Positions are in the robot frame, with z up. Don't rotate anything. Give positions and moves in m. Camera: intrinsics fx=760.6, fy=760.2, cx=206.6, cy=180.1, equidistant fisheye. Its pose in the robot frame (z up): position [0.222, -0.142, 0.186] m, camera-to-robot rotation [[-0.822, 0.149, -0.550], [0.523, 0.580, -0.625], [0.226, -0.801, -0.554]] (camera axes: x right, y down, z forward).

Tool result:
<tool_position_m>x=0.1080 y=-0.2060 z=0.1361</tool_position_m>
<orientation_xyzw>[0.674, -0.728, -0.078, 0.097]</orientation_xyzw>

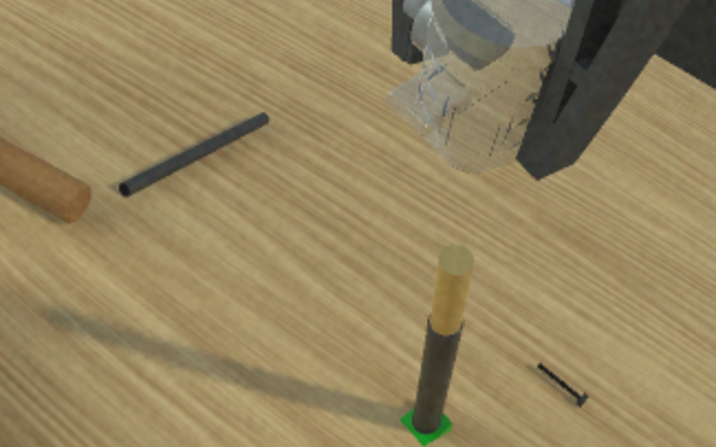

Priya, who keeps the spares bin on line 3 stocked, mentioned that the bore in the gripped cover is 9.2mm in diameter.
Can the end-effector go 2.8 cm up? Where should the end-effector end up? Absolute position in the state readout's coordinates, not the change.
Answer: x=0.1080 y=-0.2060 z=0.1641

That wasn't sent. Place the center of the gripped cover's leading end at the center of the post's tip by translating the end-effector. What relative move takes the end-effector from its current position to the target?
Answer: x=-0.0197 y=-0.0004 z=-0.0353
